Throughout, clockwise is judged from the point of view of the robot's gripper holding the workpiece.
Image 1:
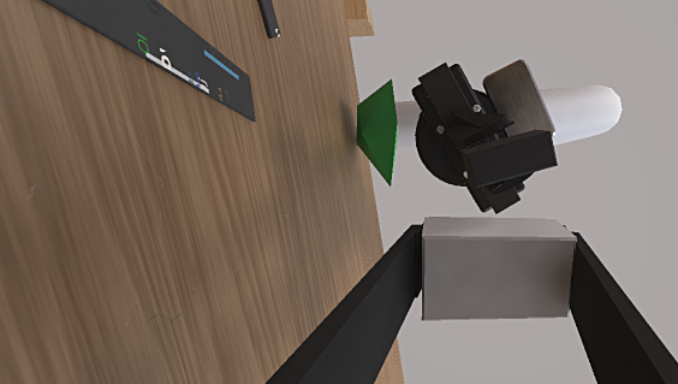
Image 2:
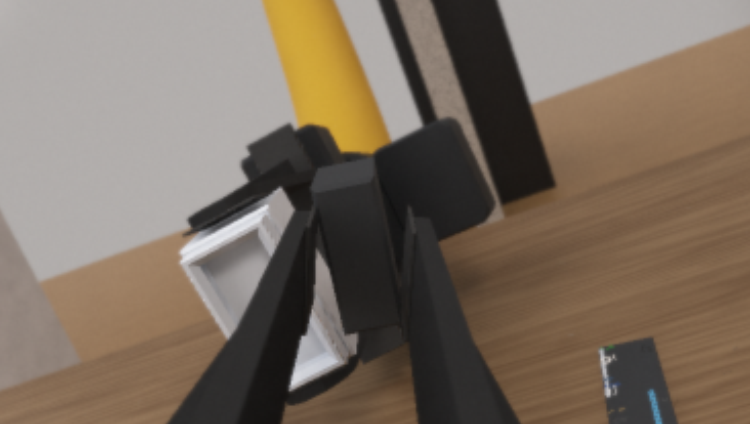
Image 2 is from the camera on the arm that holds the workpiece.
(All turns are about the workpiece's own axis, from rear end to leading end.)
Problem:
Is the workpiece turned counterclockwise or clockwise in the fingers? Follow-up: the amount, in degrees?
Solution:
Counterclockwise, 15 deg
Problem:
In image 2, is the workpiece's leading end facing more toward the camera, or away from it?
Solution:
Away
